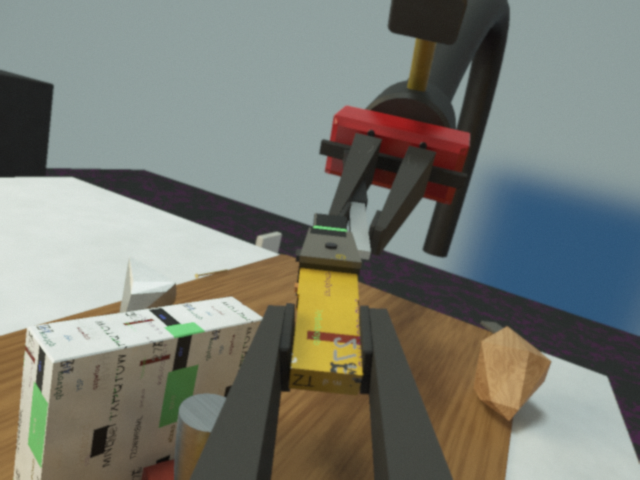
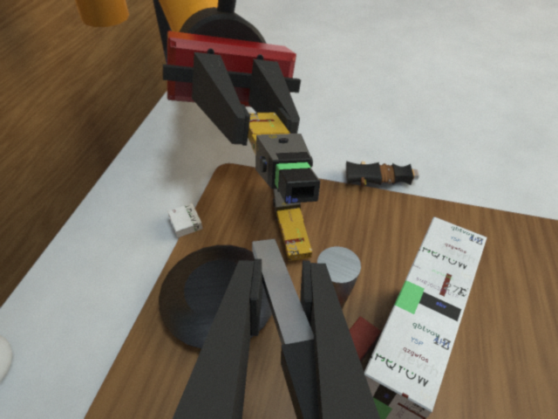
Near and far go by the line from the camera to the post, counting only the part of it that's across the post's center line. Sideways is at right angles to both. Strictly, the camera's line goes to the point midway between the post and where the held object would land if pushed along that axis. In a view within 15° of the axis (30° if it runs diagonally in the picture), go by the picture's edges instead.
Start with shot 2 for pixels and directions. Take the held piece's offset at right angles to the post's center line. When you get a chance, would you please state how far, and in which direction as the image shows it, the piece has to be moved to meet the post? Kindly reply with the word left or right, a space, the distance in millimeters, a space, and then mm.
left 20.5 mm
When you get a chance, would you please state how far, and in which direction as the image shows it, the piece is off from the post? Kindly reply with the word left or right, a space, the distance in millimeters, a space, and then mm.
right 20.5 mm
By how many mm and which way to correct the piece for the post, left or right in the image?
20.5 mm left
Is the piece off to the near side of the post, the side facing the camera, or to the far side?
near
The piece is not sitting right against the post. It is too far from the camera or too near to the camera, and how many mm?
Too near to the camera, by 8.5 mm.
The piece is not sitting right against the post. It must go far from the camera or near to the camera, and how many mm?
Far from the camera, by 8.5 mm.
